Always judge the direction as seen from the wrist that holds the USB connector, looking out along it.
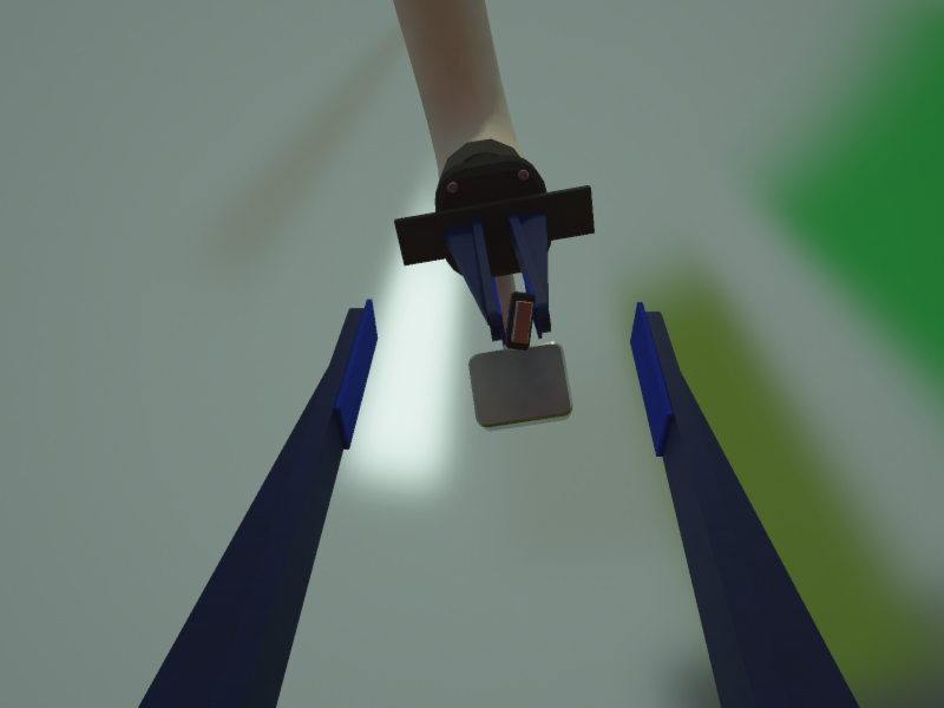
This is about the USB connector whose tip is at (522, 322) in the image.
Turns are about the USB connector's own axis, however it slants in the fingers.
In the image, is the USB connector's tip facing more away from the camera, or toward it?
Toward
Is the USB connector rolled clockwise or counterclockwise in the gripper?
Counterclockwise
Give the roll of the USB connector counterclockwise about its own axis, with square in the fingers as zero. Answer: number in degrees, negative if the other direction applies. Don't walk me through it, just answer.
16.6
